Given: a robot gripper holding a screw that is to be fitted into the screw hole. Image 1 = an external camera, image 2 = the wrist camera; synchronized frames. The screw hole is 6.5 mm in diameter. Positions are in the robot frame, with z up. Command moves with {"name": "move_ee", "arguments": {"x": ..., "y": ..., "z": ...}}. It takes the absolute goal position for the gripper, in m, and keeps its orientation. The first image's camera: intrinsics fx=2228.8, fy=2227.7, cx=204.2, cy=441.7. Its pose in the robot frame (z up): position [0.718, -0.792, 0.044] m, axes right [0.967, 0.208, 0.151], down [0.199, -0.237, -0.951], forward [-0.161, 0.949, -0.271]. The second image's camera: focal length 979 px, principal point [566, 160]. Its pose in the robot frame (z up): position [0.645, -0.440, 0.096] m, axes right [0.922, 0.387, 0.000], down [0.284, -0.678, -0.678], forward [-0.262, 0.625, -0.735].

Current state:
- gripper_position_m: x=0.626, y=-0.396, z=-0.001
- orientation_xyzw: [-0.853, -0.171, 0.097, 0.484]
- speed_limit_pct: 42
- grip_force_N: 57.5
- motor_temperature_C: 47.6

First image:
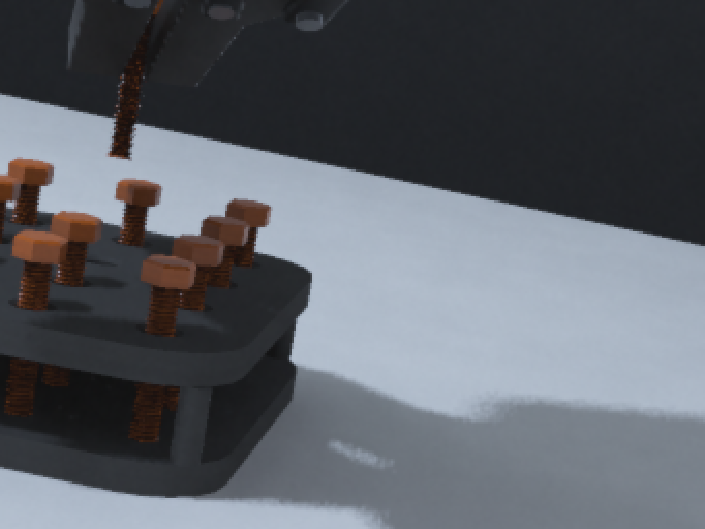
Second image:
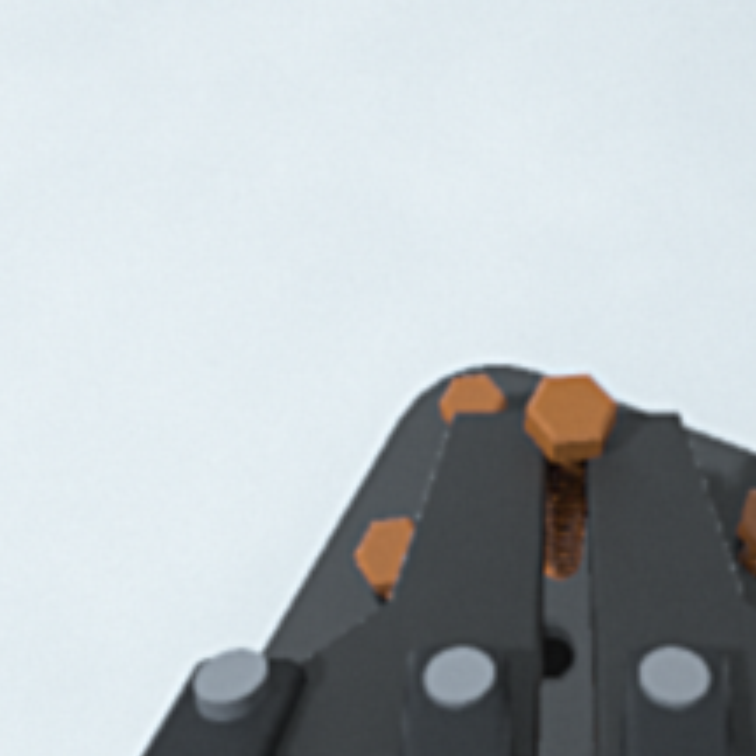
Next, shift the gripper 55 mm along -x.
{"name": "move_ee", "arguments": {"x": 0.571, "y": -0.396, "z": -0.001}}
